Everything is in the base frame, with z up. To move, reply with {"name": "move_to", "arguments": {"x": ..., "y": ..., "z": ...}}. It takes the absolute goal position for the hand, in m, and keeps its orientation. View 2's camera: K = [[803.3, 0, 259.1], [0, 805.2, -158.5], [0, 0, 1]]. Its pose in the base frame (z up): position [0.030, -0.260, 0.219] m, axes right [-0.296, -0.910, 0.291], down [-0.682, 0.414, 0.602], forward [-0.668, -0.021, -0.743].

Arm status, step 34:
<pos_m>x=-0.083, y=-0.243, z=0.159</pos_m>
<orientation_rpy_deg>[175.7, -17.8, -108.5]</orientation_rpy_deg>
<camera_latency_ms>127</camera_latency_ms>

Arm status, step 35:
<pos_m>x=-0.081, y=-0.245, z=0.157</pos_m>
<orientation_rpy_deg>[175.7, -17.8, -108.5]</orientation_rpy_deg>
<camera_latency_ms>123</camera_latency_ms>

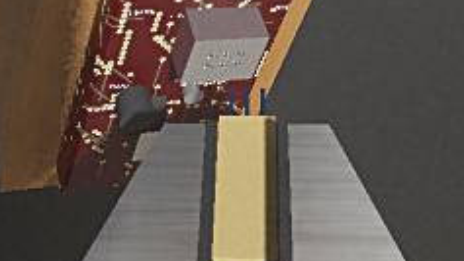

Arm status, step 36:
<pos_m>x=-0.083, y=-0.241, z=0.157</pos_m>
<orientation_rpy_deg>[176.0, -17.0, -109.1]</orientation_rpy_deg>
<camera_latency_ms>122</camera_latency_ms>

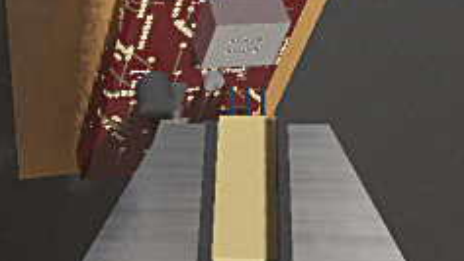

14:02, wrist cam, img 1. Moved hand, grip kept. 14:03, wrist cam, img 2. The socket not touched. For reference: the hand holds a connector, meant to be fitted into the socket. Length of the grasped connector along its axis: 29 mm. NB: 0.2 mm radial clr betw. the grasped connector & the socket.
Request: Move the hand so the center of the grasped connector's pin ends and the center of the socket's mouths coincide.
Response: {"name": "move_to", "arguments": {"x": -0.084, "y": -0.243, "z": 0.147}}
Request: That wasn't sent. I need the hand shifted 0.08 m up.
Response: {"name": "move_to", "arguments": {"x": -0.083, "y": -0.241, "z": 0.237}}
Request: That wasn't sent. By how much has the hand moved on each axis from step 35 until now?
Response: x=-0.002, y=0.004, z=0.000
